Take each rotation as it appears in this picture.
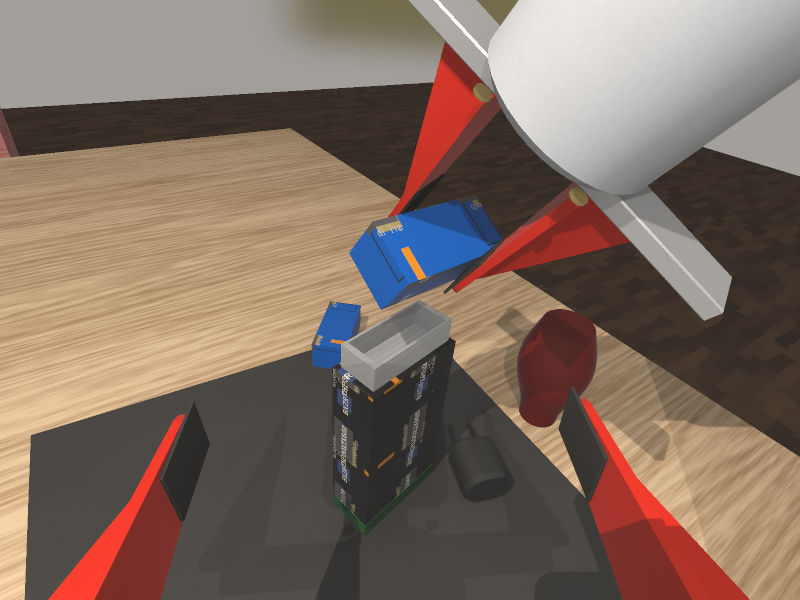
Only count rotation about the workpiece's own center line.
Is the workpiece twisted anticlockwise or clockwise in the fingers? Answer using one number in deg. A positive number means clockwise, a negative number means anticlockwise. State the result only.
17
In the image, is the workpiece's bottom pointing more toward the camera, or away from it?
away
